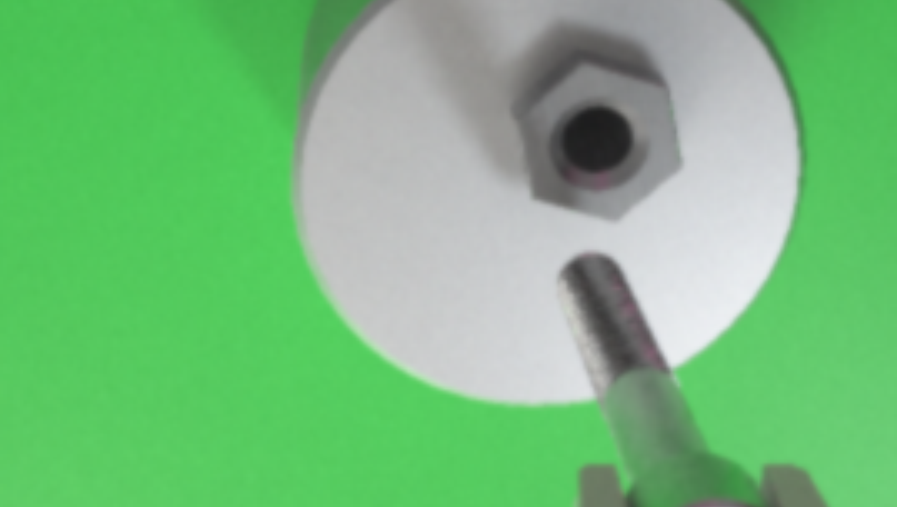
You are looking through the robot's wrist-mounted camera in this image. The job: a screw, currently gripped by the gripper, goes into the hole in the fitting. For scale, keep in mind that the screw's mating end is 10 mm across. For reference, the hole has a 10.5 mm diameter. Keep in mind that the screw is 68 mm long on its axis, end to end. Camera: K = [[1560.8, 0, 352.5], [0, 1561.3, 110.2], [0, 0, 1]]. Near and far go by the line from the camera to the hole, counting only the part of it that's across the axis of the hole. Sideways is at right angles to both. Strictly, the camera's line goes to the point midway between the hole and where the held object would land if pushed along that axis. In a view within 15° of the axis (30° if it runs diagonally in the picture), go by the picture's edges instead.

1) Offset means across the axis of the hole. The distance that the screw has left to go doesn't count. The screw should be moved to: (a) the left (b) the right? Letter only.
b
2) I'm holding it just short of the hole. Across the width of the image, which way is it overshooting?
To the left.
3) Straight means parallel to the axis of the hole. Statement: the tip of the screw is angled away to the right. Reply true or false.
false
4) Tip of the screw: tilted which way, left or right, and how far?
2° to the left
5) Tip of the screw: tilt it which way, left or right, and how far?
2° to the right
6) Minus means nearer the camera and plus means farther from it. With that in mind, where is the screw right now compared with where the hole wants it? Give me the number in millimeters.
+15.0 mm
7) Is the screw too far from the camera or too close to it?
Too far from the camera, by 15.0 mm.
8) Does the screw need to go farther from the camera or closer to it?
Closer to the camera, by 15.0 mm.
